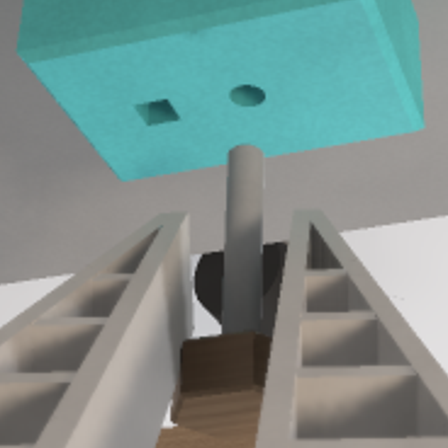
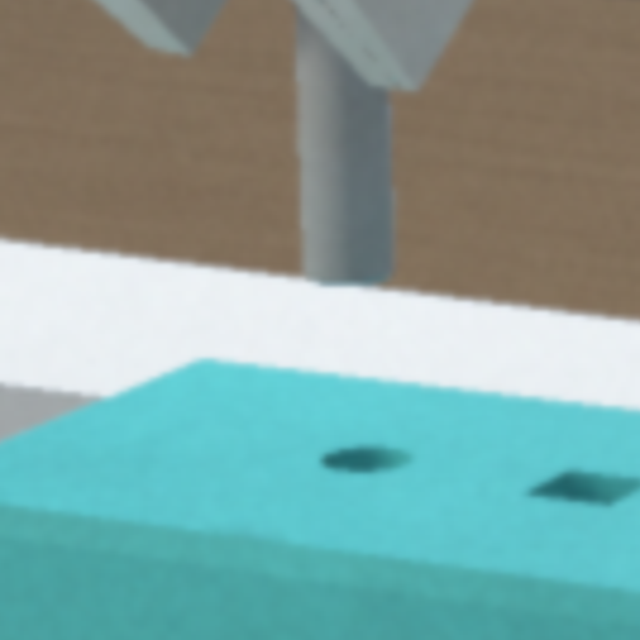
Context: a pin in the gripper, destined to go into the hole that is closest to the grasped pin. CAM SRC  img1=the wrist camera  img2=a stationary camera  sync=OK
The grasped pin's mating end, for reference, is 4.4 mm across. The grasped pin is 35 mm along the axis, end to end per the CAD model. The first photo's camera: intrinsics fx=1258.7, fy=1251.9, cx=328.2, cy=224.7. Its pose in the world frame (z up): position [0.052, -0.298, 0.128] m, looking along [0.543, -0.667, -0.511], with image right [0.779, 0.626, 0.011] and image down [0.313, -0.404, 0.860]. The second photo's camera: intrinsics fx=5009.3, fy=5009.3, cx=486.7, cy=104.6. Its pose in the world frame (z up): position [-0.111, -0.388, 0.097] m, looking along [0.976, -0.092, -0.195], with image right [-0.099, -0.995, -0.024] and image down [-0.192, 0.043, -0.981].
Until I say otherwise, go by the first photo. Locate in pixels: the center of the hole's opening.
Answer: (247, 96)
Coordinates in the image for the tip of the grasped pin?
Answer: (246, 152)
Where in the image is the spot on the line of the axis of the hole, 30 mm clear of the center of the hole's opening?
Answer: (241, 305)
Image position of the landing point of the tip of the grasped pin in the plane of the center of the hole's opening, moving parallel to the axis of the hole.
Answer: (247, 92)
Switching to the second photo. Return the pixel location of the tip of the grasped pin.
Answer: (349, 278)
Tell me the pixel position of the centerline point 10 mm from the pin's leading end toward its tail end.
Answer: (343, 76)
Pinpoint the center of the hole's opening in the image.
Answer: (366, 459)
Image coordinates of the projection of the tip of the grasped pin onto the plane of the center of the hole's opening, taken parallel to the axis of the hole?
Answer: (355, 462)
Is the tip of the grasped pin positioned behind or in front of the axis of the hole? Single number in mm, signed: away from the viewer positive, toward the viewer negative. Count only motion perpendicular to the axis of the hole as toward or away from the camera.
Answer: 0
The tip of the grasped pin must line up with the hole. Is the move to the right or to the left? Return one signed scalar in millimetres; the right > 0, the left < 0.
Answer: 1
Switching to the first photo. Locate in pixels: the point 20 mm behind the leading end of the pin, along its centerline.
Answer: (242, 296)
